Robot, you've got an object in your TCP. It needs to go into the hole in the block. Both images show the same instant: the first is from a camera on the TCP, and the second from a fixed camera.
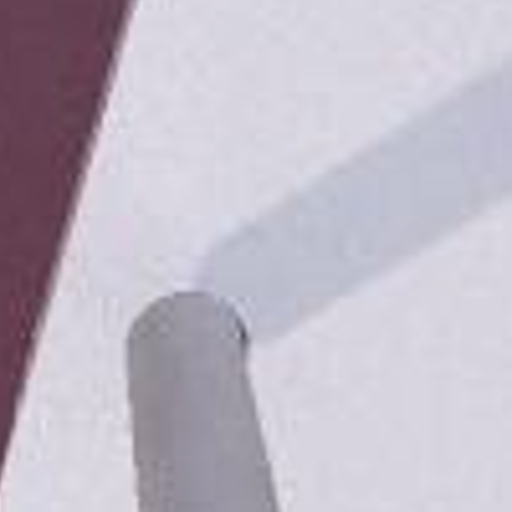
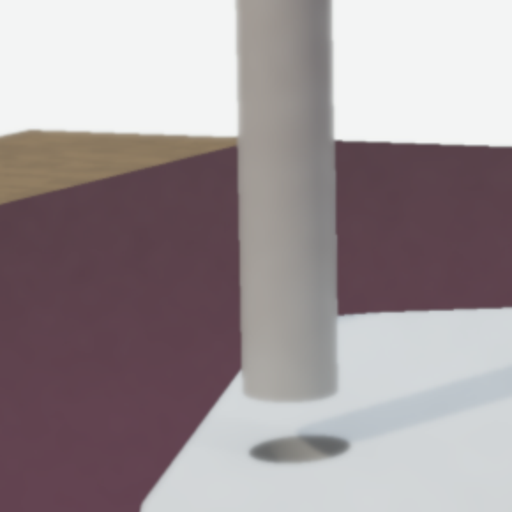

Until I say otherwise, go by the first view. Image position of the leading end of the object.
[183, 350]

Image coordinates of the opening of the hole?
[188, 351]

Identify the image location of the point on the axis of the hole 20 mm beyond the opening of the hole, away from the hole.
[184, 442]

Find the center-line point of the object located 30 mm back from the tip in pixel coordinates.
[206, 501]

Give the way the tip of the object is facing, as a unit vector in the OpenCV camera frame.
[0.00, -0.44, 0.90]

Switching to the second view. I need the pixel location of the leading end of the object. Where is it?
[290, 391]

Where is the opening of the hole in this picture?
[299, 449]

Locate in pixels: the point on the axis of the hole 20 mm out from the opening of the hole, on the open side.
[282, 214]

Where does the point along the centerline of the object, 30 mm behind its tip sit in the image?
[284, 36]

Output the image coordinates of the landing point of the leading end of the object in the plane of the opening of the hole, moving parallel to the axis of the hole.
[294, 445]

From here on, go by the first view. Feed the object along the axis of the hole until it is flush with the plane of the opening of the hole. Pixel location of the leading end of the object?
[184, 331]

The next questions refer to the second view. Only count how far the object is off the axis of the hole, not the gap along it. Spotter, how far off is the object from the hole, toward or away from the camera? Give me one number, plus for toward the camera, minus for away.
-1.4 mm

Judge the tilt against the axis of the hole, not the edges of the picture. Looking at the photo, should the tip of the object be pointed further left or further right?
It should be pointed further right.

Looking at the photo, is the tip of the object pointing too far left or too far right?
It's pointing too far left.

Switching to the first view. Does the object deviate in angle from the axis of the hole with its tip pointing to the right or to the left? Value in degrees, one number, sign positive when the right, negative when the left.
-3

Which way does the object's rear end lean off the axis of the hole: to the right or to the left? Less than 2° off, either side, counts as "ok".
Right
